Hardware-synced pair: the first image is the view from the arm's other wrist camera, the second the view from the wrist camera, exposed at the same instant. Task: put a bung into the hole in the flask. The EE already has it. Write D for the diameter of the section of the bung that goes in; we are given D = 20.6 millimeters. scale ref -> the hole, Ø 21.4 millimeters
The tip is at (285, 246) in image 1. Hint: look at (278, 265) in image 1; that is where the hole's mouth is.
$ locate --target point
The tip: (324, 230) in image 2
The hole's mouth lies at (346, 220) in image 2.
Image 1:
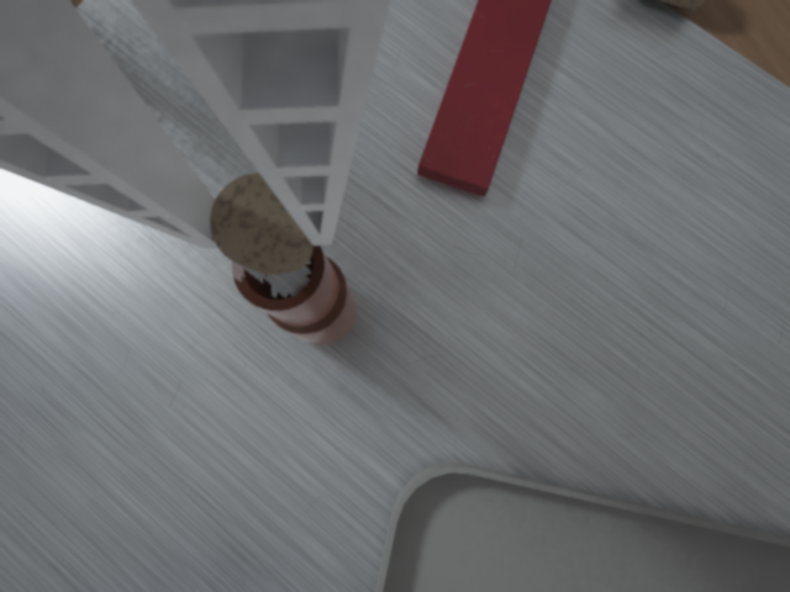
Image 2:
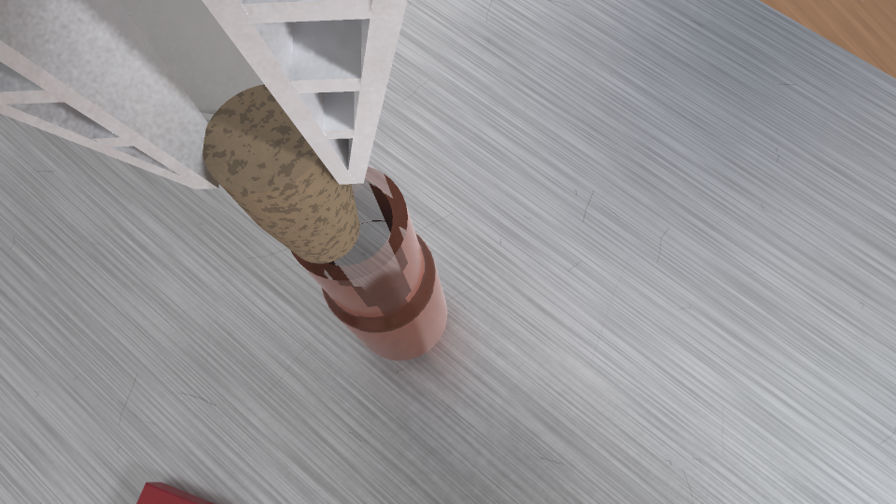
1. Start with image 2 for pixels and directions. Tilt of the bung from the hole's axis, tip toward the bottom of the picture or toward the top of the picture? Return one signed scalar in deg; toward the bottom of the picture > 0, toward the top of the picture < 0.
6
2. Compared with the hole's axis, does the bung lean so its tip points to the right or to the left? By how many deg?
Right, 3 degrees
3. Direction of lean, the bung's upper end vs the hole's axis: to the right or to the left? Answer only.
Left
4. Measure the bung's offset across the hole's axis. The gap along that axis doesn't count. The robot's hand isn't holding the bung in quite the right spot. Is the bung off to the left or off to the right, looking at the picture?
It's off to the left.
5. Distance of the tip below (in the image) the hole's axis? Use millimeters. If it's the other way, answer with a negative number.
4.3
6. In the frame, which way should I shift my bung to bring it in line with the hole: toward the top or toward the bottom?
top
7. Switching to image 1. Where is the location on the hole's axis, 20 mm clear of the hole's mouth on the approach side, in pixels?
(261, 248)
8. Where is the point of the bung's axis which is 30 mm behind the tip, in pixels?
(265, 226)
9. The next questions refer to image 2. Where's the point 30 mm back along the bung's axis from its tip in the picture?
(278, 157)
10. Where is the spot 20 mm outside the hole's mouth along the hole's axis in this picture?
(325, 186)
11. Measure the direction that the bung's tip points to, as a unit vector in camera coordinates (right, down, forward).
[0.11, 0.40, 0.91]
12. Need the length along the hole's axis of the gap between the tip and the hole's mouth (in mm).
5.9 mm
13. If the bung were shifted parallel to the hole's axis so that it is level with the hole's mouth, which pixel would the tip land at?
(330, 238)
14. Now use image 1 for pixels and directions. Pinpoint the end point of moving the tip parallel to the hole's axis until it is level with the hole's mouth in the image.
(289, 251)
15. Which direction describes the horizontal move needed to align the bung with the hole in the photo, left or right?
Left
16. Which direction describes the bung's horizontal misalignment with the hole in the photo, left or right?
Right
